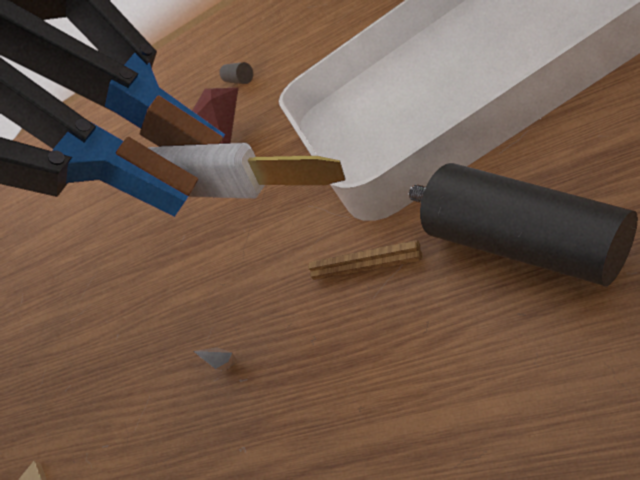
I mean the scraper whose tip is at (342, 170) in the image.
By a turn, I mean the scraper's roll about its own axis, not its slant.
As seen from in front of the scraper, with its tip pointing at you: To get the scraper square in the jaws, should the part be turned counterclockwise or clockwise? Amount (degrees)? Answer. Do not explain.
Counterclockwise, 8 deg
